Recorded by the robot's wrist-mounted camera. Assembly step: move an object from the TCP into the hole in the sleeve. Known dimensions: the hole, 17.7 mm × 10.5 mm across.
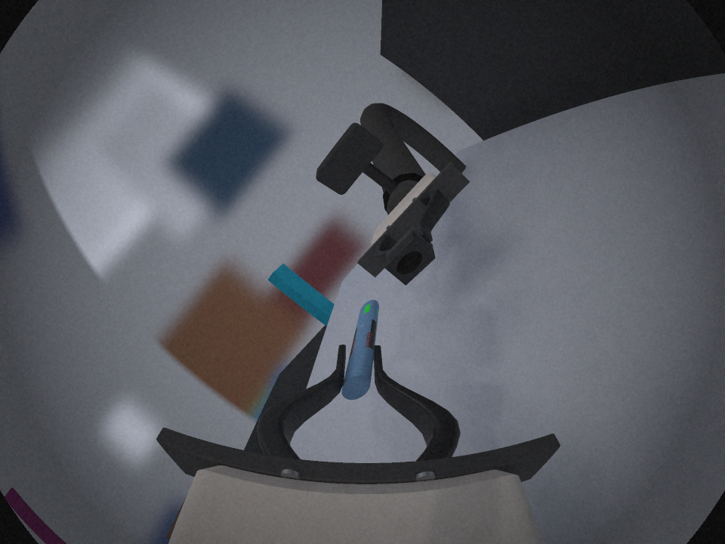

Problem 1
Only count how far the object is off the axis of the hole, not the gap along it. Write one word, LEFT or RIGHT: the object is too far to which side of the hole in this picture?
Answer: LEFT
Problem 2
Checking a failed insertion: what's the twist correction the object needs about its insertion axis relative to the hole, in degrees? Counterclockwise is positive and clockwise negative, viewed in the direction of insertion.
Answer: -12°
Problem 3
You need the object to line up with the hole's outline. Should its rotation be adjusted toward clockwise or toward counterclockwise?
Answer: It should be adjusted toward clockwise.
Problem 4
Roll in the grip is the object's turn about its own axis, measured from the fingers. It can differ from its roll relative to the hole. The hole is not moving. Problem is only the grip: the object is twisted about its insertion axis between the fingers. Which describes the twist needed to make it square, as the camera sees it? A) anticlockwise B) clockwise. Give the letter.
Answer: A
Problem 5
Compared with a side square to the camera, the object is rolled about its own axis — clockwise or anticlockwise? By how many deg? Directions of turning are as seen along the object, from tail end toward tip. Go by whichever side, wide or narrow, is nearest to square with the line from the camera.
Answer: clockwise, 20°
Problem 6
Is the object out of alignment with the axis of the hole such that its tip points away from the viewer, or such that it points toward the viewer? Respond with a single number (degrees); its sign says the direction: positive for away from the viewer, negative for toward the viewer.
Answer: 5
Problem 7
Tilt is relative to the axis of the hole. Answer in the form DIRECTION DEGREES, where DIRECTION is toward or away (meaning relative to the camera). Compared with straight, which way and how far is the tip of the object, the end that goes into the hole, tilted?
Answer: away 5
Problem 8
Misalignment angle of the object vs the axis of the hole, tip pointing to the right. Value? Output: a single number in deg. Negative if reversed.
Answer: -3
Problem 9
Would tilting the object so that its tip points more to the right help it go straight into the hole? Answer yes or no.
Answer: yes
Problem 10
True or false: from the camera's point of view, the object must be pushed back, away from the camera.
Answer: False
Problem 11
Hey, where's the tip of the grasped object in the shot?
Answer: [369, 311]
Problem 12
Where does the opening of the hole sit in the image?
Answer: [409, 263]
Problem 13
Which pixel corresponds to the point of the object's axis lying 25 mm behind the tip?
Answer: [364, 336]
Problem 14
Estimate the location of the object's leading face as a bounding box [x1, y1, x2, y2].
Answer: [359, 299, 379, 322]
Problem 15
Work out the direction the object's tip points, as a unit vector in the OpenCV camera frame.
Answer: [0.11, -0.39, 0.91]
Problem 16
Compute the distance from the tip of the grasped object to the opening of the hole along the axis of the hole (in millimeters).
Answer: 11.6 mm
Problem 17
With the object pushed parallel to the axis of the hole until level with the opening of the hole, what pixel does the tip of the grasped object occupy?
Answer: [371, 300]
